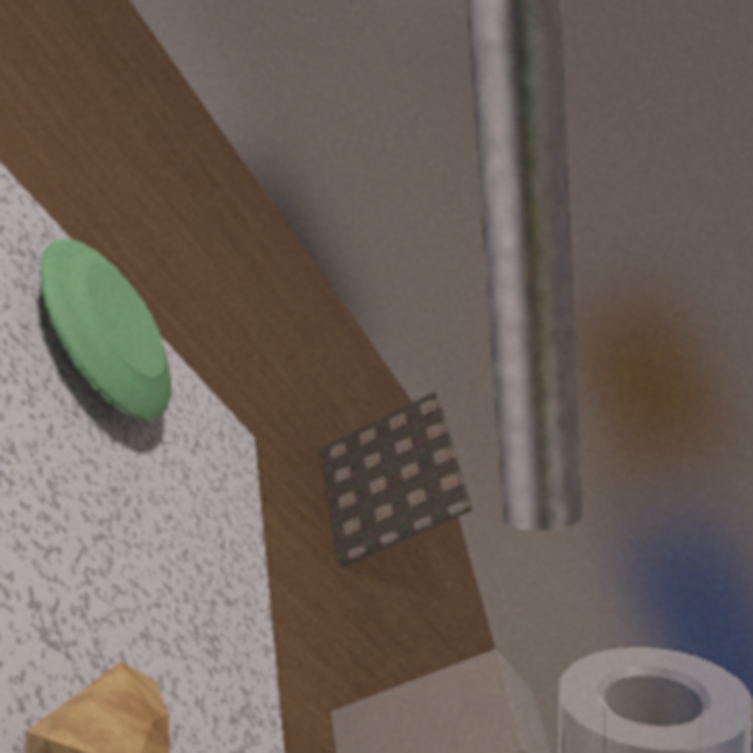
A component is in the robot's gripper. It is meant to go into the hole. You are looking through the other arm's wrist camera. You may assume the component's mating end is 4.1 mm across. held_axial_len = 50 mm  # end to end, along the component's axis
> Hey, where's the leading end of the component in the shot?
(542, 516)
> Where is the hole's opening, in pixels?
(652, 694)
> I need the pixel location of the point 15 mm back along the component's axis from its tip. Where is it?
(525, 219)
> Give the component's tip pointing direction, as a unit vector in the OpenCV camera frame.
[0.13, 0.94, 0.30]
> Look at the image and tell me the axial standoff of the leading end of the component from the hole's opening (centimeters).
0.71 cm
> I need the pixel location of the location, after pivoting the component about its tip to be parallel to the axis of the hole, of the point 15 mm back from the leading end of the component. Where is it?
(539, 219)
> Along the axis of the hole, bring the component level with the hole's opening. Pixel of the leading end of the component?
(543, 635)
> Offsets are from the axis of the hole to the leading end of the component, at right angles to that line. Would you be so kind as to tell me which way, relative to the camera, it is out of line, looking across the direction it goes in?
Away from the camera
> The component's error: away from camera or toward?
Away from the camera.
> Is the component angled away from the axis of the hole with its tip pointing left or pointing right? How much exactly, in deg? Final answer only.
right, 2.6°
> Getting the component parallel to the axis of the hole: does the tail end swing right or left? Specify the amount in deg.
right, 2.6°
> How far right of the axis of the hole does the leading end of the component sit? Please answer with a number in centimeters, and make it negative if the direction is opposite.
-0.54
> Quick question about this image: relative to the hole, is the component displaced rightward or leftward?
It's displaced leftward.
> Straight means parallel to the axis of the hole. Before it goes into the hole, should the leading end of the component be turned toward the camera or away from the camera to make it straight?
away
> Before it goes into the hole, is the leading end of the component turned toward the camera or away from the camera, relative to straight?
toward
